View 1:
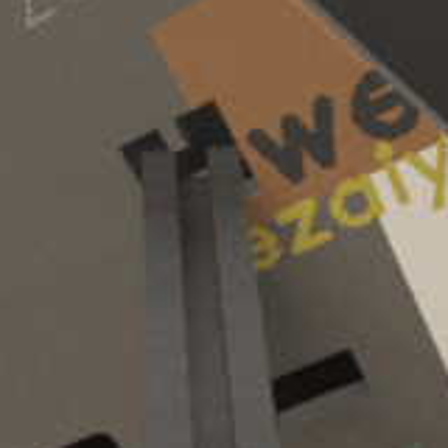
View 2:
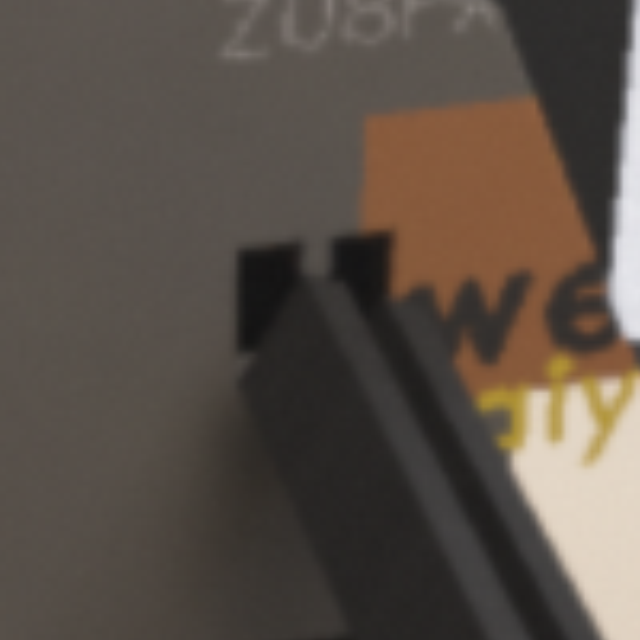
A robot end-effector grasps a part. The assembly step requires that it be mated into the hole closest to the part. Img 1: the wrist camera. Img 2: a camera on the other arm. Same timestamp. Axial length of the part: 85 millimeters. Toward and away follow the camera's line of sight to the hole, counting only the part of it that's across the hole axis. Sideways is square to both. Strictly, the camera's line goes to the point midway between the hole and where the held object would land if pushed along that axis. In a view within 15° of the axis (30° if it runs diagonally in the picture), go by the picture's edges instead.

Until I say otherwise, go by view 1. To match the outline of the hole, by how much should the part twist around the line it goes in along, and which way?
Anticlockwise, 26°.
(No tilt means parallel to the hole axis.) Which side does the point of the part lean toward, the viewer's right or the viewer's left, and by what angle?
The viewer's left, 4°
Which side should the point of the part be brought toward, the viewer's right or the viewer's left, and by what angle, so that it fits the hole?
The viewer's right, 4°
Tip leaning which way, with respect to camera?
Toward the camera.
